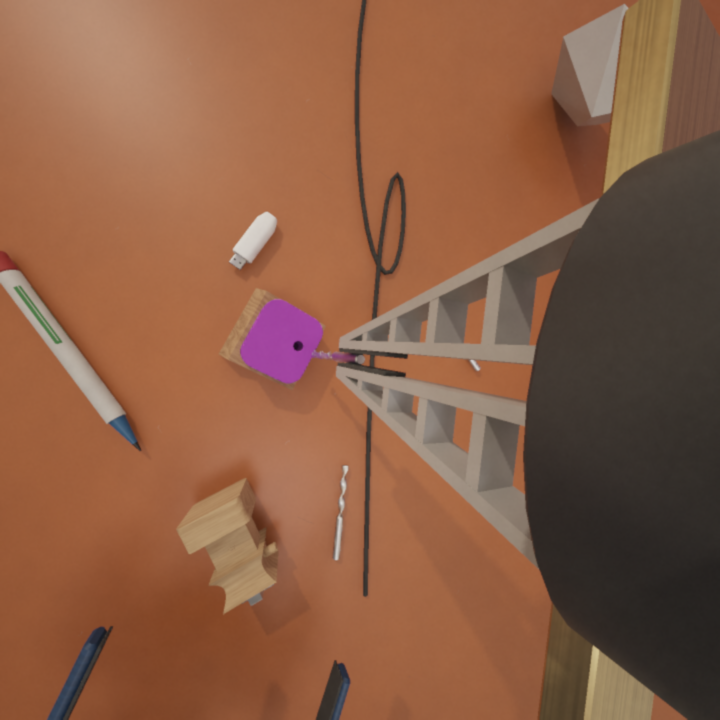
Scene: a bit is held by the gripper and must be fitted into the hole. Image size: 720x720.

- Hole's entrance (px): (298, 346)
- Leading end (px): (313, 353)
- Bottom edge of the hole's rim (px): (298, 351)
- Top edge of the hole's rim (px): (298, 341)
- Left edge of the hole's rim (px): (293, 346)
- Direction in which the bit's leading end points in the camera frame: [-0.46, -0.06, 0.89]
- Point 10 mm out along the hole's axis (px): (302, 346)
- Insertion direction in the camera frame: [-0.38, -0.06, 0.92]
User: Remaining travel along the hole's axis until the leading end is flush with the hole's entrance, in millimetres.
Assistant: Can't tell exactly when looking along the axis: about 0 to 18 mm. A look from the side would help.
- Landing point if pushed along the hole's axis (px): (312, 353)
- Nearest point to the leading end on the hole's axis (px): (299, 346)
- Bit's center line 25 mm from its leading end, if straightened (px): (326, 355)
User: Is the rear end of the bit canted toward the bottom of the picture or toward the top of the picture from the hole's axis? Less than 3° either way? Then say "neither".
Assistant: neither
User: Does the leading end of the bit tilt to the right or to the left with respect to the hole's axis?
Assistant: Left
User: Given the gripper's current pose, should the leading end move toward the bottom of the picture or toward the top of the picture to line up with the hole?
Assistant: Up
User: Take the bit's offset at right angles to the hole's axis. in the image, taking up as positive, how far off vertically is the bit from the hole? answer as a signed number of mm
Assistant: -4.3 mm
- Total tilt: 5.0°
